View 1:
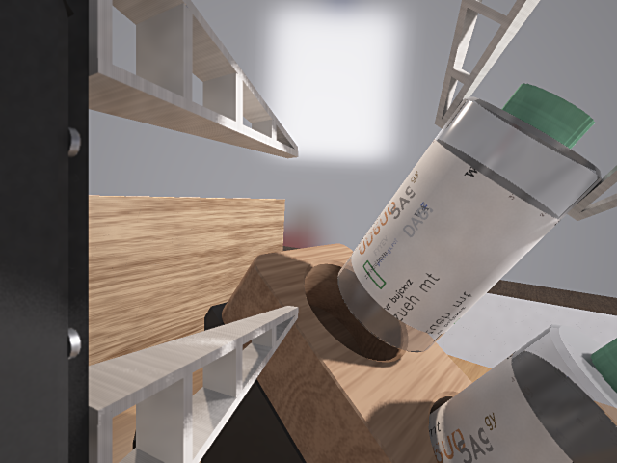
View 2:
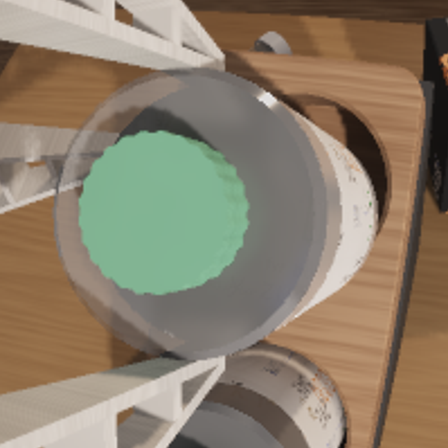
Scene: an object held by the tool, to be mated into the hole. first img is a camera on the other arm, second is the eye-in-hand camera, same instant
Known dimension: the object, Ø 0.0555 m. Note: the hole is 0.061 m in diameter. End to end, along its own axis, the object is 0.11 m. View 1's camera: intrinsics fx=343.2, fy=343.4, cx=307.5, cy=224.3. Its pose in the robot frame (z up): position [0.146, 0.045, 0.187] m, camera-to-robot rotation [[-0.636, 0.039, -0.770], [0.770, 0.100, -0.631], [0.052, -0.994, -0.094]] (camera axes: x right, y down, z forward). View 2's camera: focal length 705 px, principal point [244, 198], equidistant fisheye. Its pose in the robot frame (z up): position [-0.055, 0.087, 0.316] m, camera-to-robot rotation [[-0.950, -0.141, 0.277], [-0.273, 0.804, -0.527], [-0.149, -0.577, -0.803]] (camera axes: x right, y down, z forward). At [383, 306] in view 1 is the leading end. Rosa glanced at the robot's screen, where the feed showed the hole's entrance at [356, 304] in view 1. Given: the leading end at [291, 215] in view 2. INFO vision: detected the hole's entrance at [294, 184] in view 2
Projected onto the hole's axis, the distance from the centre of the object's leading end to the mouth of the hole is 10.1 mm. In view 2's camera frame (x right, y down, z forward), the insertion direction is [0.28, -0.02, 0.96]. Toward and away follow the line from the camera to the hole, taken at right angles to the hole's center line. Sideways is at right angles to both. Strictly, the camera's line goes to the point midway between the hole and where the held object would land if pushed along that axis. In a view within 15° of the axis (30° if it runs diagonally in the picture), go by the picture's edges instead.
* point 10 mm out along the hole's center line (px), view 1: [368, 292]
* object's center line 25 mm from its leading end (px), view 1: [414, 270]
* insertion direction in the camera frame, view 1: [-0.50, 0.74, 0.45]
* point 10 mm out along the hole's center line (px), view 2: [287, 184]
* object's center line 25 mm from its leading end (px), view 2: [271, 215]
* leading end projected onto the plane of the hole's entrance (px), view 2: [297, 214]
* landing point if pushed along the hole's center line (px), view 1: [371, 318]
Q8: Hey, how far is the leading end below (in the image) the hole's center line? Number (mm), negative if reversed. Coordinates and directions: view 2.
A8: 10
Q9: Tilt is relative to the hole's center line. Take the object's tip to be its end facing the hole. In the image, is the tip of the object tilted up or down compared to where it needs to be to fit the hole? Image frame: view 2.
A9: down
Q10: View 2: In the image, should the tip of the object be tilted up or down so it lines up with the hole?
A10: up
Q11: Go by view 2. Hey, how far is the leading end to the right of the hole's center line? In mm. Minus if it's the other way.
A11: 1
